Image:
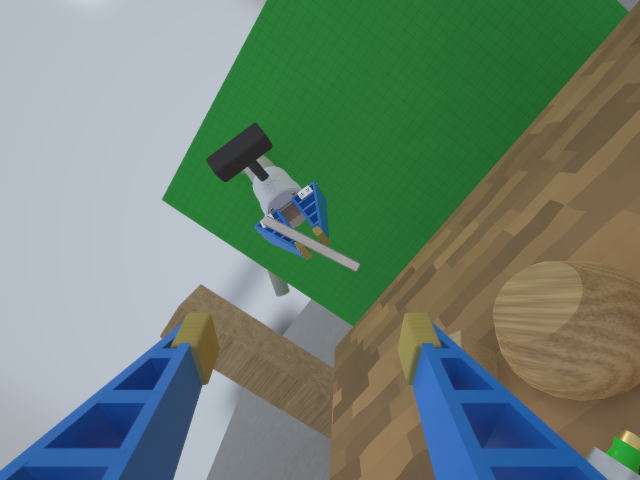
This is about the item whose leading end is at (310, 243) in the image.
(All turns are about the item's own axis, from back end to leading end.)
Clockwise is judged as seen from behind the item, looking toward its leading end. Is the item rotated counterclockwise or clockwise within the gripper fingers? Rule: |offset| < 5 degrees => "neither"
Clockwise
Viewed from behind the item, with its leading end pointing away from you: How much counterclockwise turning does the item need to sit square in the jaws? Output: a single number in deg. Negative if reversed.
26
